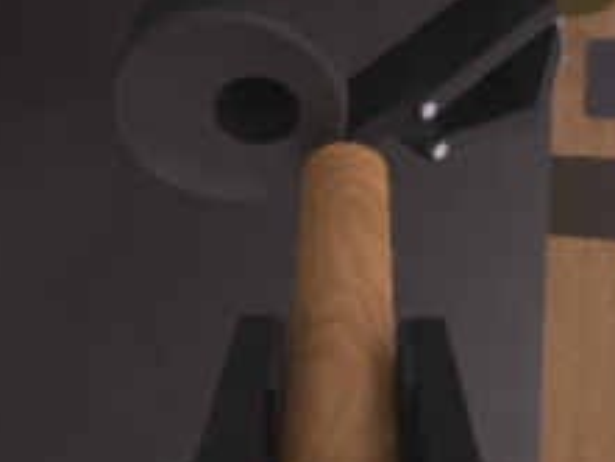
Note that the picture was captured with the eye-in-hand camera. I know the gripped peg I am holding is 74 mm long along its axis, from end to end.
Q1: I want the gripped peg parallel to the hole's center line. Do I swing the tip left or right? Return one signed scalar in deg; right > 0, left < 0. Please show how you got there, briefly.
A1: Tip at (345, 170)
50 mm back along its center line: (341, 359)
If it were straight, that would be at (341, 359)
The difference has a component of 0.0 px left
At about 5.63 px/mm, that's 0.0 / 5.63 = 0.0 mm
Its back end leans asin(0.0 / 50) = 0° that way
=> 0

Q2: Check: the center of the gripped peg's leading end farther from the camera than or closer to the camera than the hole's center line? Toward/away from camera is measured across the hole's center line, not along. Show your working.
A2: Tip at (345, 170), hole at (257, 111)
Gap along the axis ≈ 3.9 mm
Pushed straight in, it lands at (345, 158)
Its miss has a component of 39.6 px farther from the camera
Scale that way ≈ 3.42 px/mm
Offset = 39.6 / 3.42 = 11.6 mm
=> farther

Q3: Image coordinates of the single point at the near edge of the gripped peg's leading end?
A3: (349, 143)

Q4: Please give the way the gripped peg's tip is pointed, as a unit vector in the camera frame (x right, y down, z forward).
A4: [-0.01, -0.56, 0.83]

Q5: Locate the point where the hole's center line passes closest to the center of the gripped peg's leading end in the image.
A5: (255, 122)
